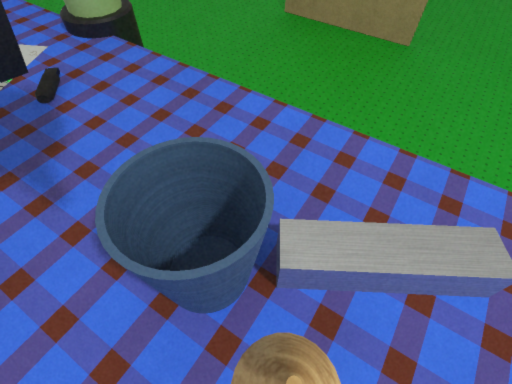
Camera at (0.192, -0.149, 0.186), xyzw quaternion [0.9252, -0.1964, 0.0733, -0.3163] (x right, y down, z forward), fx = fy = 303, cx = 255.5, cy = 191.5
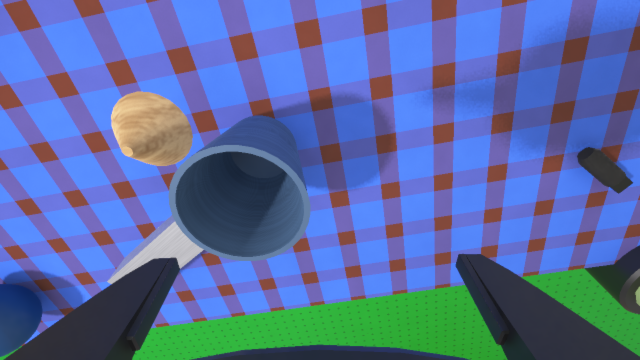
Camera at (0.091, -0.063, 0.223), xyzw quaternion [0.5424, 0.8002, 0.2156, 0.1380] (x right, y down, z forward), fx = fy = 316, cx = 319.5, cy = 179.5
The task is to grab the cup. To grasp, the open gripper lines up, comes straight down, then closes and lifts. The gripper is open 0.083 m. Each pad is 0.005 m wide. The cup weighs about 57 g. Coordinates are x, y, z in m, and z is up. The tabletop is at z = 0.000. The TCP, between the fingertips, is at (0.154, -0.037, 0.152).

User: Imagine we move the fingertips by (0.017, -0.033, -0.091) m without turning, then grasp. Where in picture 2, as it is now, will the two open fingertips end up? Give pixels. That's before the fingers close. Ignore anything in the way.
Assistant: (175, 148) and (325, 147)

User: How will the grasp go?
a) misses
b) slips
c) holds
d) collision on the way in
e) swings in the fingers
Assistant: b

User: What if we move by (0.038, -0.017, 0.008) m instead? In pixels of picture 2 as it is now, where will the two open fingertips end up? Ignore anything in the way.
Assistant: (97, 348) and (354, 344)

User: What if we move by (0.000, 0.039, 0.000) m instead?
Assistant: (300, 295) and (556, 291)
